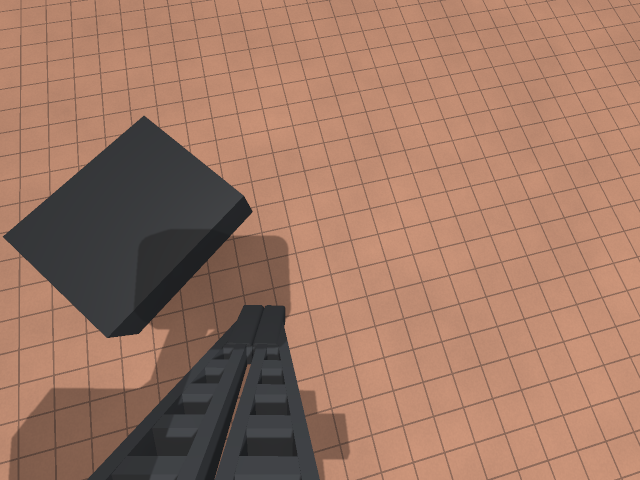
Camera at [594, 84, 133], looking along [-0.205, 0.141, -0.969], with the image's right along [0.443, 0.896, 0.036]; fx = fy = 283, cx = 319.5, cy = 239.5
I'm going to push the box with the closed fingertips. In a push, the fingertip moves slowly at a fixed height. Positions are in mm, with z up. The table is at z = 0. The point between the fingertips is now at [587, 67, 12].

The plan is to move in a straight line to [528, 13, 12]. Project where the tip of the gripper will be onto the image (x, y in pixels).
[94, 244]

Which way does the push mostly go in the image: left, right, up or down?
left

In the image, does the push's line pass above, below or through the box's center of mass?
Below it

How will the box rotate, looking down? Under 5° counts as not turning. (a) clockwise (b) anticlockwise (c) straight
a
